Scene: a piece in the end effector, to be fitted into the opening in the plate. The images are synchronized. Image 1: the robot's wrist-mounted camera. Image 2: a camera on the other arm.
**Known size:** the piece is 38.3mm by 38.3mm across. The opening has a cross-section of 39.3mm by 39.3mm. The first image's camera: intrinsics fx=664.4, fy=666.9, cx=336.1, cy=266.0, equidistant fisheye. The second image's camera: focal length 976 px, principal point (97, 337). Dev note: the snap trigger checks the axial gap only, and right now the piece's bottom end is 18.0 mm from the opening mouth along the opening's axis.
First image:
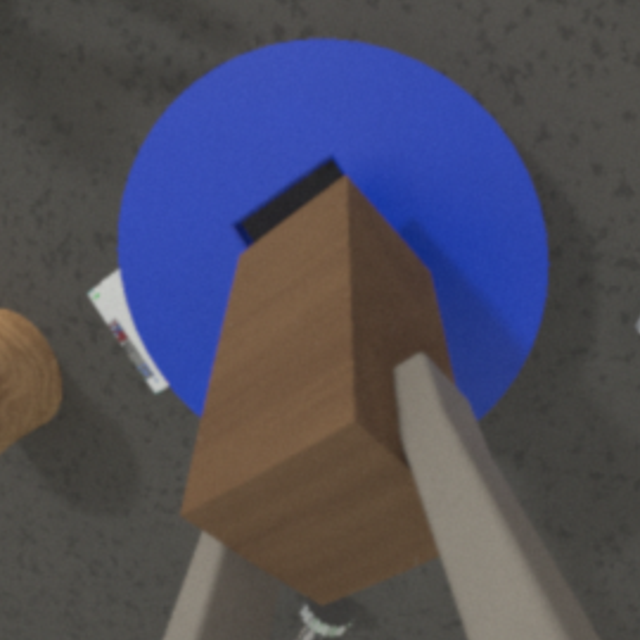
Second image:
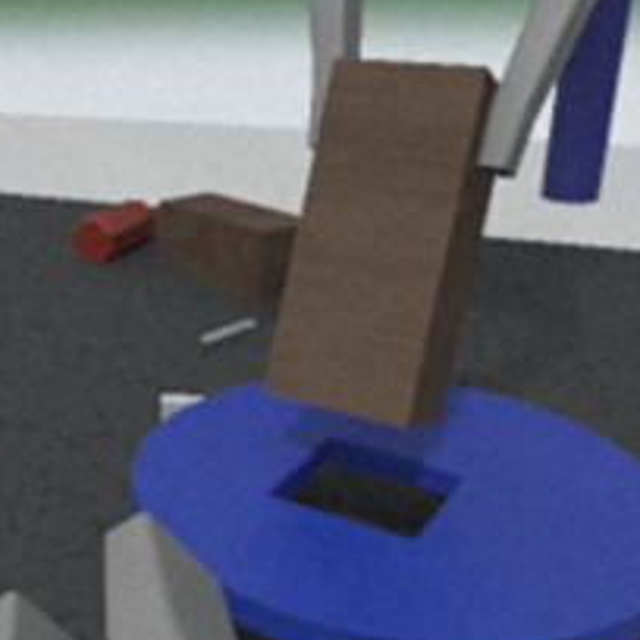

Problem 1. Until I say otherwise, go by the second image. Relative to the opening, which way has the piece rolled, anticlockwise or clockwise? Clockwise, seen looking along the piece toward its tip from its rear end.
anticlockwise
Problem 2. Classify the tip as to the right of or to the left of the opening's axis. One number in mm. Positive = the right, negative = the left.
-5
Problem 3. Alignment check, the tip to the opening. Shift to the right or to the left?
right
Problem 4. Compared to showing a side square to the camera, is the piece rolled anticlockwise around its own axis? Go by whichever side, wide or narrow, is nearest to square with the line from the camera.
no
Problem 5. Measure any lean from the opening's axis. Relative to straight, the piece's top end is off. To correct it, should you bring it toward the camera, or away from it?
toward
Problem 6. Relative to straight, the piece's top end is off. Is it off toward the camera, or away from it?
away
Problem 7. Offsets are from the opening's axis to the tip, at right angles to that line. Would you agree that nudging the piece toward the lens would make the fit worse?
No
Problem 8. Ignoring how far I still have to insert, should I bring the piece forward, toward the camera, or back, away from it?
I should bring it forward.
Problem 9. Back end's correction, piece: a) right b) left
b
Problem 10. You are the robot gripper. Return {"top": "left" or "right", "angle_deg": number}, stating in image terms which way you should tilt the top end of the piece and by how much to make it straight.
{"top": "left", "angle_deg": 7}
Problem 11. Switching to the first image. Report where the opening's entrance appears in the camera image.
(315, 246)
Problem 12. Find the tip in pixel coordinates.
(335, 263)
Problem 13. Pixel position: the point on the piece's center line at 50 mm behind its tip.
(335, 382)
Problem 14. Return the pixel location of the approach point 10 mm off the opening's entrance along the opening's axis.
(307, 253)
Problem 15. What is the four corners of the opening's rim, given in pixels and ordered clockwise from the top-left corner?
(232, 227), (331, 157), (403, 266), (301, 328)
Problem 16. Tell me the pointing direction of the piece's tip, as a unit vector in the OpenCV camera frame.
[0.00, -0.52, 0.86]
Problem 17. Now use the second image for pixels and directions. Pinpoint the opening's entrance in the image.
(367, 482)
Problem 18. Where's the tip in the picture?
(353, 407)
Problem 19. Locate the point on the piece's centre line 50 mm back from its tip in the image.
(393, 227)
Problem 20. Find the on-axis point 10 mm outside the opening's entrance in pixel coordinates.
(370, 450)
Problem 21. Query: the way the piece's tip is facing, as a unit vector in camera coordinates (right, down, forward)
[-0.19, 0.98, 0.08]
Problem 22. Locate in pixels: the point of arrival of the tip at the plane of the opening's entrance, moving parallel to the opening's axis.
(348, 465)
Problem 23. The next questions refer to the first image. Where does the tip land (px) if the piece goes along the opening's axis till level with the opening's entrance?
(347, 249)
